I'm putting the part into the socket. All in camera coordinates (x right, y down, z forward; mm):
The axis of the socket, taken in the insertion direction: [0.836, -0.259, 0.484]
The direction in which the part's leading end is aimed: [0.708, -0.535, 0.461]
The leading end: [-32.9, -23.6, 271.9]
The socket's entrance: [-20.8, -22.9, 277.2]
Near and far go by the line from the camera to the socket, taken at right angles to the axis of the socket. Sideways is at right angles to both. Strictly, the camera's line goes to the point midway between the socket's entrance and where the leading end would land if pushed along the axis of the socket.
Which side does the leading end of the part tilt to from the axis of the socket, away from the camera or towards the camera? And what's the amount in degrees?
away, 2.1°

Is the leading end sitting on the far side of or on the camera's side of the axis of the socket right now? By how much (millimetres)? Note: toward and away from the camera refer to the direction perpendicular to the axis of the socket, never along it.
far side, 1.4 mm

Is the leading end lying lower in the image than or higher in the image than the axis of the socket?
higher

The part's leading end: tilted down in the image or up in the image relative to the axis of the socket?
up
